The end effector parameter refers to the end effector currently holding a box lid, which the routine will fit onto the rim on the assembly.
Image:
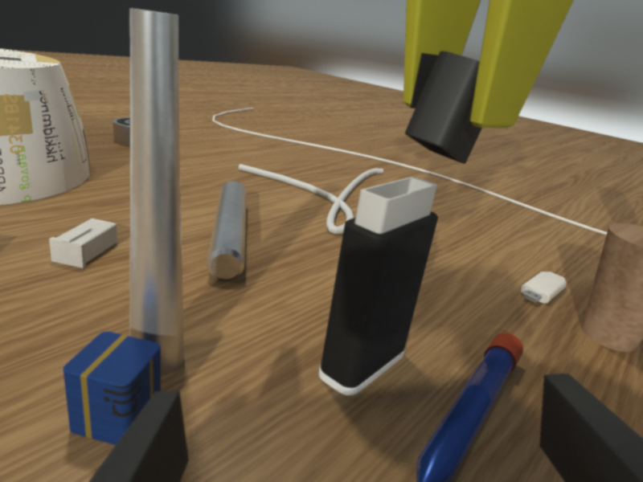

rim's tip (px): [401, 187]
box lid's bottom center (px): [436, 150]
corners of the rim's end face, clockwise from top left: [358, 190], [413, 176], [438, 184], [386, 200]
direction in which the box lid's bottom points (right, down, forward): [-0.38, 0.90, 0.20]
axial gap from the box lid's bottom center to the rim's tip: 10.6 mm
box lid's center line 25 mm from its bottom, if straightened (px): [455, 72]
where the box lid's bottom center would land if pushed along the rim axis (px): [429, 180]
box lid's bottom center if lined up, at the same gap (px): [408, 154]
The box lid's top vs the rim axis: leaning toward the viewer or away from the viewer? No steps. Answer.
away
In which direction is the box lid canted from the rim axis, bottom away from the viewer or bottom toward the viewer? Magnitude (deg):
toward, 14°
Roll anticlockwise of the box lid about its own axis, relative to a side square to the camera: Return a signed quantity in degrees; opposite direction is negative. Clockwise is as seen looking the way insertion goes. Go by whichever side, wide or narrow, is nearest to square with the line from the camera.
-15
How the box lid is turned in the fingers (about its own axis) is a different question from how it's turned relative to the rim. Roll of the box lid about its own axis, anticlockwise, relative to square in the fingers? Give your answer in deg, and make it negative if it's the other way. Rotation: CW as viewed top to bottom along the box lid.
25
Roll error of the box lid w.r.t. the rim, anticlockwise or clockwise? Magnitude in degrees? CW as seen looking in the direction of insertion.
anticlockwise, 9°
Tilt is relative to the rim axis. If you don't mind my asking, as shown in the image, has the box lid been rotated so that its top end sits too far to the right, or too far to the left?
Its top end sits 11° too far to the right.
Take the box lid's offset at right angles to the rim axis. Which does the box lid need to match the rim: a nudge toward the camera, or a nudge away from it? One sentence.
It needs a nudge toward the camera.
